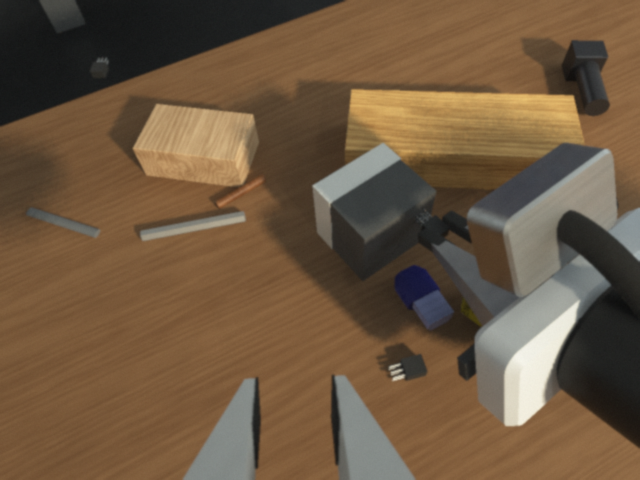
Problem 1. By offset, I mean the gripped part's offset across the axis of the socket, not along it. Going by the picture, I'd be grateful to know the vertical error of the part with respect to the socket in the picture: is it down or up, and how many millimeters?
Up, 2.1 mm
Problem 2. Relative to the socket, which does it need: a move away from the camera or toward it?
away
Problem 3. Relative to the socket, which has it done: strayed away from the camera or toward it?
toward
